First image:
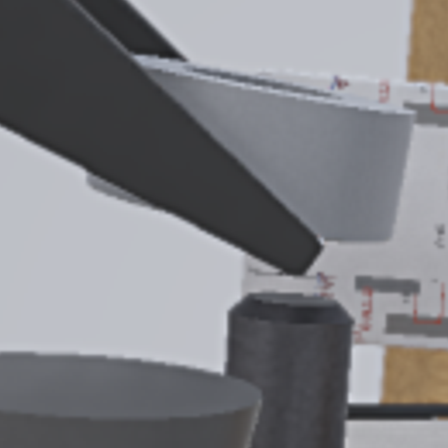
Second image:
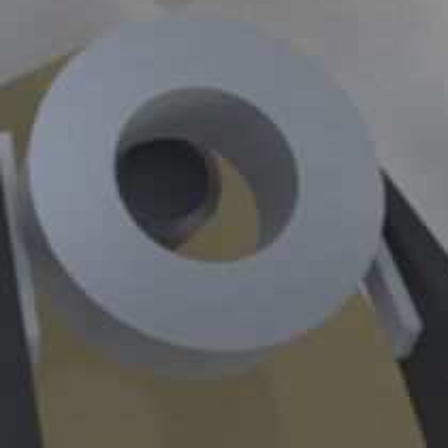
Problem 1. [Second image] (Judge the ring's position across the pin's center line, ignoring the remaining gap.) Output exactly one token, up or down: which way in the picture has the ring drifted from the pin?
down

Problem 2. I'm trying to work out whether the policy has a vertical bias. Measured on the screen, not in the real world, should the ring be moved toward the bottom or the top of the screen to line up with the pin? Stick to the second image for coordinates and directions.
Top

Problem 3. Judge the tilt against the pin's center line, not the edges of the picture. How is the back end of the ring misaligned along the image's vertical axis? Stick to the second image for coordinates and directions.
Tilted up

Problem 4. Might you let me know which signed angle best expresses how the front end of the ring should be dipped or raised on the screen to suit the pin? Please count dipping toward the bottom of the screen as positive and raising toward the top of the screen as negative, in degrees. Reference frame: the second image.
-6°

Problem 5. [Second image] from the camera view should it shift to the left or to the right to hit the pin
to the right

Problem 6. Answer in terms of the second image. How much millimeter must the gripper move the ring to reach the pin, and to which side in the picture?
1.2 mm to the right
